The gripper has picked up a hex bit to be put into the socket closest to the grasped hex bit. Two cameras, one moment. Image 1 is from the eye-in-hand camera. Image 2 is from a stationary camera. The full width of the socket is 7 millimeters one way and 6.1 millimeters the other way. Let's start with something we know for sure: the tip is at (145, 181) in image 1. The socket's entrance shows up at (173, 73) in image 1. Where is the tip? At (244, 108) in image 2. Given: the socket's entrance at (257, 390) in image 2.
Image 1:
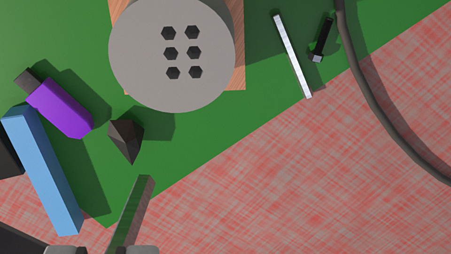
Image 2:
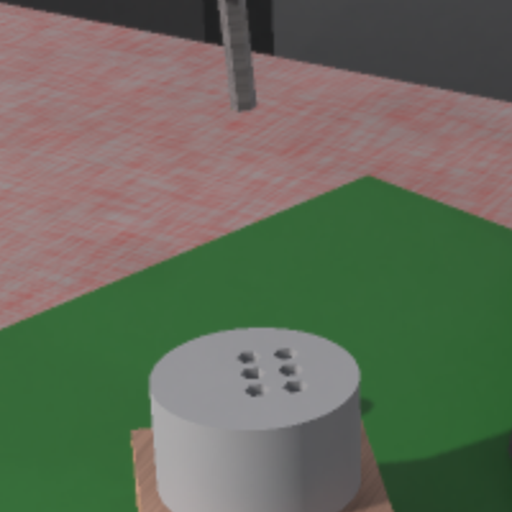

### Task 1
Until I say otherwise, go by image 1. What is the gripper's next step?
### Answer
Tilt the hex bit's back end 4° right, pivoting on its tip. Turn it 3° counterclockwise, as seen from its back end. Then guide it straight in.
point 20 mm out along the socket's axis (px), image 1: (168, 92)
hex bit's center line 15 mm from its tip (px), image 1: (132, 214)
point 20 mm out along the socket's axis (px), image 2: (254, 322)
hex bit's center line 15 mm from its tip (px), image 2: (237, 48)
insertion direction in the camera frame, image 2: [0.01, 0.86, 0.50]
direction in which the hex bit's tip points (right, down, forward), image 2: [0.07, 0.88, 0.46]
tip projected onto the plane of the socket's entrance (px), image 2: (257, 390)
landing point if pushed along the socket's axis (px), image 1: (173, 73)
